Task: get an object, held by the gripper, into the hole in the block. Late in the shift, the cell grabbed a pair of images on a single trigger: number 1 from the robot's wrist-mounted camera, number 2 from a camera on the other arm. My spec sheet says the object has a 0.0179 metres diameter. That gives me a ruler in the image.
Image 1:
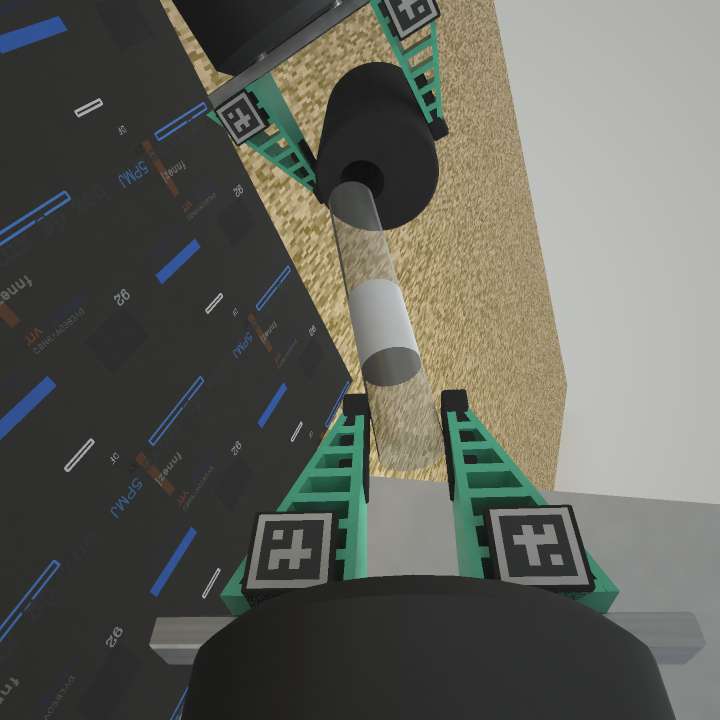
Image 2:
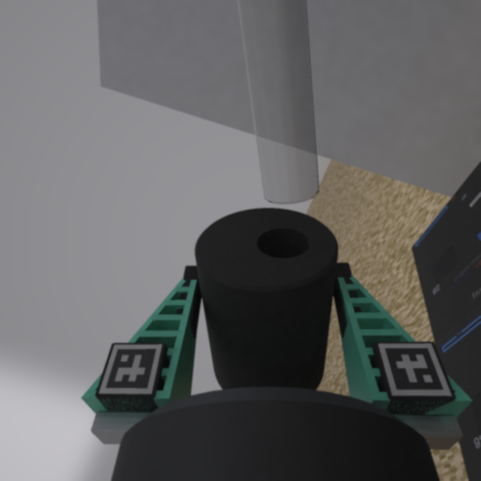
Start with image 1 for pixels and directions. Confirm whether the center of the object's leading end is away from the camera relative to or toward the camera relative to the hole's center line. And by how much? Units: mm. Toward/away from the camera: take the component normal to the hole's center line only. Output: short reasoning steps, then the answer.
Image 1: tip at x=350, y=200, hole at x=361, y=182
Image 2: tip at x=291, y=195, hole at x=283, y=242
Let g be the gap along the axis, d the offset away from image 1's camera, and s the offset to the right in image 1
s ≈ -4.3 mm
In image 1 it looks 7.1 mm out along the axis: 0.43 g + 0.9 d + 0.02 s = 7.1
In image 2 it looks 15.1 mm out along the axis: 0.82 g + 0.49 d + 0.29 s = 15.1
Solving: g = 21.2 mm, d = -2.2 mm
Final answer: 2.2 mm toward
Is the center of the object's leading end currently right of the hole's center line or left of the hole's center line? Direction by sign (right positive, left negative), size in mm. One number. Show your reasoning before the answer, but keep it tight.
Tip at x=350, y=200, hole at x=361, y=182
Gap along the axis ≈ 21.2 mm
Pushed straight in, it lands at x=352, y=176
Its miss has a component of 10.0 px left
Scale that way ≈ 2.33 px/mm
Offset = 10.0 / 2.33 = 4.3 mm
Final answer: -4.3
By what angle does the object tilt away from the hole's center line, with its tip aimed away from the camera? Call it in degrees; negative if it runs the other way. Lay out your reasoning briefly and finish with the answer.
If it were straight, the object would be seen about 28° from end-on
It's seen about 34° from end-on
Its tail end leans 34 - 28 = 6° away from the camera, so its tip points toward the camera
Final answer: -6
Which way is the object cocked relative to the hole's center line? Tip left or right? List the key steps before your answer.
Tip at x=350, y=200
50 mm back along its center line: x=370, y=283
If it were straight, that would be at x=344, y=273
The difference has a component of 27.1 px right
At about 2.99 px/mm, that's 27.1 / 2.99 = 9.1 mm
Its tail end leans asin(9.1 / 50) = 10° that way, so its tip points left
Final answer: left
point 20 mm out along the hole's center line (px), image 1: x=360, y=204
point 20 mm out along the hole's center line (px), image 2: x=283, y=193
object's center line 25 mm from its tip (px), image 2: x=283, y=115
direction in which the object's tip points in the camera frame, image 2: [0.15, 0.90, 0.40]
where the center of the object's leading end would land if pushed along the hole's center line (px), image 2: x=290, y=249
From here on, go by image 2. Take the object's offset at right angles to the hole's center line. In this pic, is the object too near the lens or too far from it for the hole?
Too near
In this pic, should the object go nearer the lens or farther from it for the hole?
Farther
